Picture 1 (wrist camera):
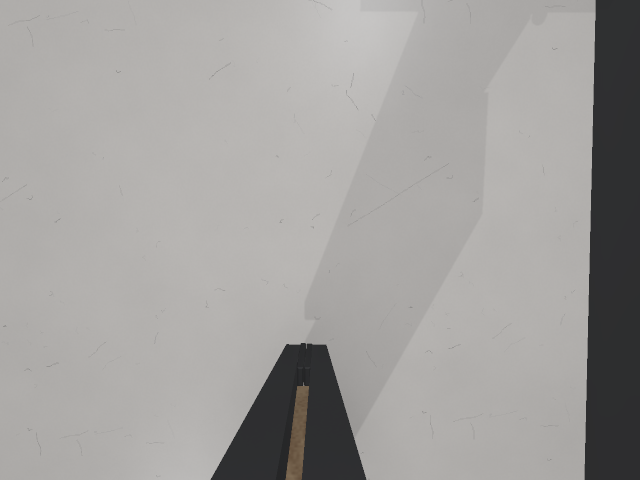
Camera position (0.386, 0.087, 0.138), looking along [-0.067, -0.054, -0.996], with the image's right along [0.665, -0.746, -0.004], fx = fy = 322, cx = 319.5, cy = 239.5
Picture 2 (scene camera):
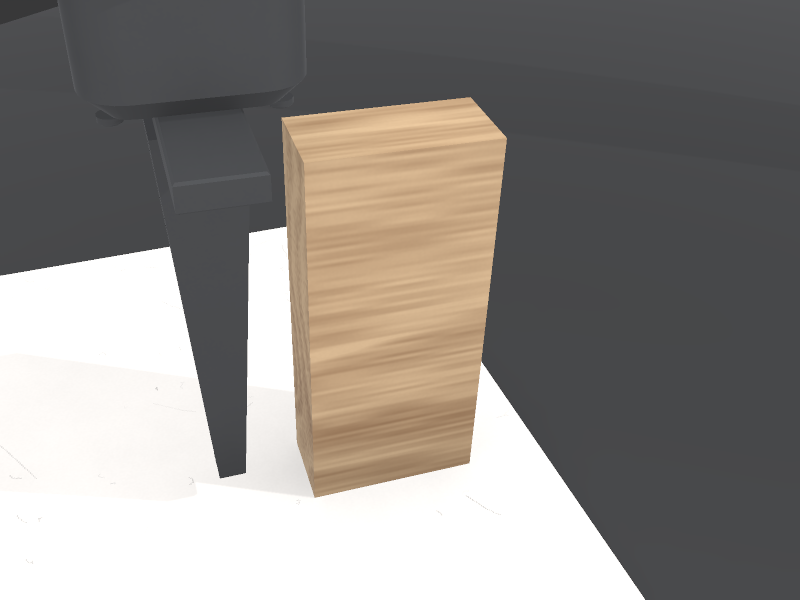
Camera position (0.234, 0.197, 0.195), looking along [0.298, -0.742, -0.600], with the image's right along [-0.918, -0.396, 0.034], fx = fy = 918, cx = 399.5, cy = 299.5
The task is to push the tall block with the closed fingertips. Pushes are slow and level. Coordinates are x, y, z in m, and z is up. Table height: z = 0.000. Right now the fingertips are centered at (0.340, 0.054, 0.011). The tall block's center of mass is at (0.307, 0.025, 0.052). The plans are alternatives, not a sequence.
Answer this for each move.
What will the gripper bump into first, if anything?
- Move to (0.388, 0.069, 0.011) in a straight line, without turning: Nothing
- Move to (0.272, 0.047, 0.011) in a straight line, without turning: The tall block
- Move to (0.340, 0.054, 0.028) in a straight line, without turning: Nothing
